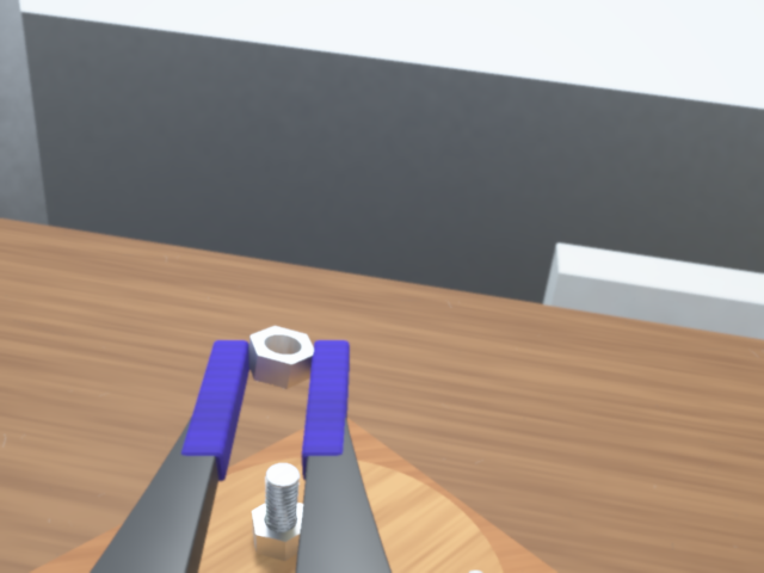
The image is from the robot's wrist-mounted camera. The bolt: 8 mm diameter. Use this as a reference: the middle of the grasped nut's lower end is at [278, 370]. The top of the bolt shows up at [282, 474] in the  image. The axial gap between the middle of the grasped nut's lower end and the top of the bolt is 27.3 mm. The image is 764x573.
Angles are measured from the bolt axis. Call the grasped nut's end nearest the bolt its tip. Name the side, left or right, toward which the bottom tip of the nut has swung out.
left

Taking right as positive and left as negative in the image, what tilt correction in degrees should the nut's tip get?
6.8°

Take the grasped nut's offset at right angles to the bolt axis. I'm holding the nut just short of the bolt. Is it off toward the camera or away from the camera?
It's off away from the camera.
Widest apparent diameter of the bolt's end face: 33 px
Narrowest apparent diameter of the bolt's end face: 23 px
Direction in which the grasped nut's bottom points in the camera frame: [-0.20, 0.87, 0.46]
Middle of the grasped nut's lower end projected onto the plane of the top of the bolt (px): [275, 464]
